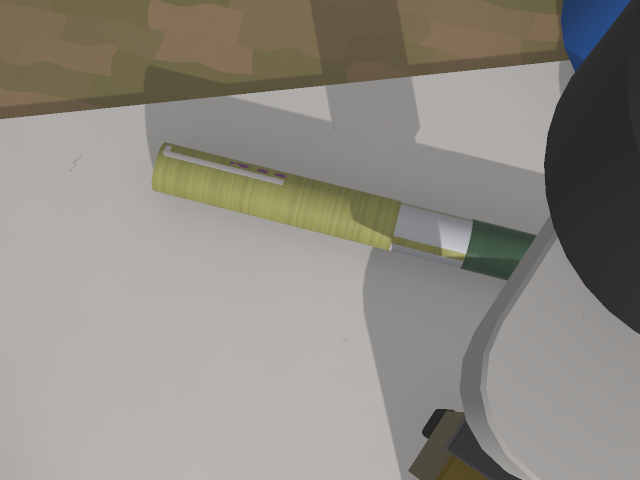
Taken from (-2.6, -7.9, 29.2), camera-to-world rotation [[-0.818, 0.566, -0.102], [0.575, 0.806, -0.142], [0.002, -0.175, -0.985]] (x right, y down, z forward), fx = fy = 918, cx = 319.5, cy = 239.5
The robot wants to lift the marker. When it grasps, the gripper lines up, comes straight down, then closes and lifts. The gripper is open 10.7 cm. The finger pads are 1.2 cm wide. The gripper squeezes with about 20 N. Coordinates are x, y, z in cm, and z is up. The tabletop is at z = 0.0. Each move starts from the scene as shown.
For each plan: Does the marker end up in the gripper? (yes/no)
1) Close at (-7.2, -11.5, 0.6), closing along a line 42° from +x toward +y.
yes
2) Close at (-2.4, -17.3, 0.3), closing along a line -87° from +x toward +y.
no
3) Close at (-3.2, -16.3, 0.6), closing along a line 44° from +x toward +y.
yes
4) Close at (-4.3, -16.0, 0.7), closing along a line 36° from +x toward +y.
yes
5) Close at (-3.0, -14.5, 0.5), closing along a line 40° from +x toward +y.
yes
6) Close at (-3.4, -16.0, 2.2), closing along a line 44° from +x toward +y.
no
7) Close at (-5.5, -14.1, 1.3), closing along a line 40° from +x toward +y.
no
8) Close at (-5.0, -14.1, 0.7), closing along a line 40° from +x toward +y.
yes
